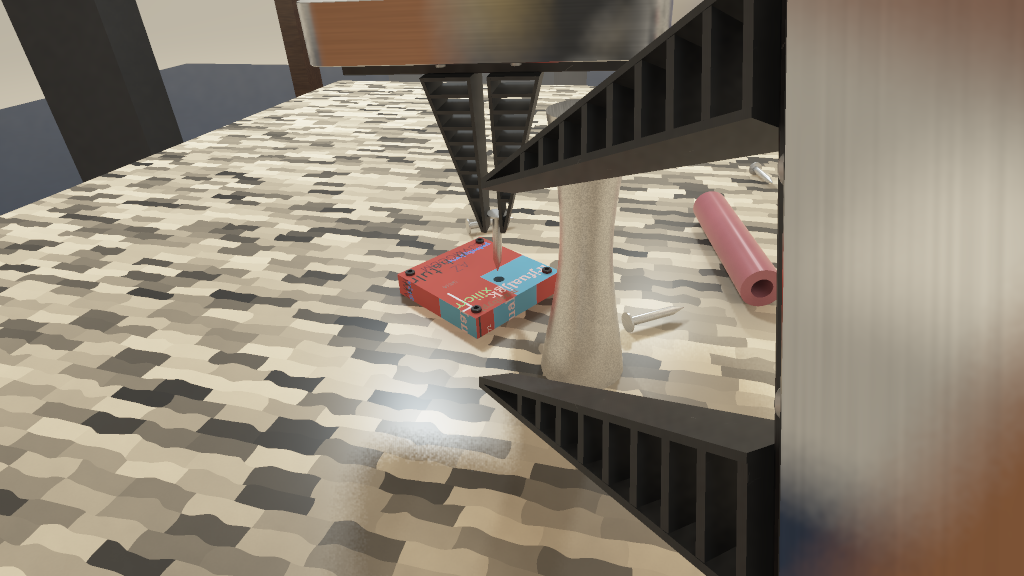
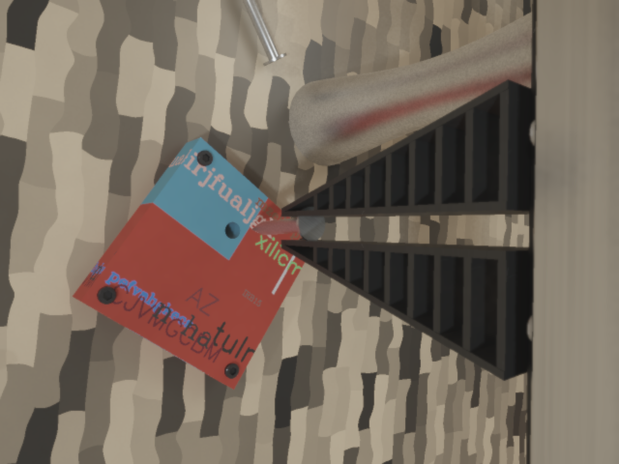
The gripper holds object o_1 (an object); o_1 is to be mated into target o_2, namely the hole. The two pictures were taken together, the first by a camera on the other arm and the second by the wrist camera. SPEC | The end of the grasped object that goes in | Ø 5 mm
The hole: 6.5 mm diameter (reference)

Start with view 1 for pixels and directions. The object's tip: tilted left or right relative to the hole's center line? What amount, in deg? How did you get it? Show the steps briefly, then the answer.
Tip at [497, 270]
30 mm back along its center line: [497, 222]
If it were straight, that would be at [494, 221]
The difference has a component of 2.1 px right
At about 1.87 px/mm, that's 2.1 / 1.87 = 1.1 mm
Its rear end leans asin(1.1 / 30) = 2° that way, so its tip points left
Answer: left, 2°

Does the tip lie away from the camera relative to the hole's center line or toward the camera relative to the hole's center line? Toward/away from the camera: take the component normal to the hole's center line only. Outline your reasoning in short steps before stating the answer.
View 1: tip at [497, 270], hole at [498, 279]
View 2: tip at [252, 229], hole at [232, 230]
Let g be the gap along the axis, d the offset away from view 1's camera, and s the offset to the right in view 1
s ≈ -0.4 mm
In view 1 it looks 4.9 mm out along the axis: 0.86 g + 0.5 d = 4.9
In view 2 it looks 7.5 mm out along the axis: 0.47 g - 0.86 d - 0.18 s = 7.5
Solving: g = 8.1 mm, d = -4.2 mm
Answer: toward
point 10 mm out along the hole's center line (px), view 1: [498, 264]
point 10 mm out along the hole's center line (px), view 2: [245, 230]
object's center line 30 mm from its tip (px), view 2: [301, 224]
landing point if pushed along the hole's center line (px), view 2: [242, 229]
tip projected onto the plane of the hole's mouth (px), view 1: [498, 282]
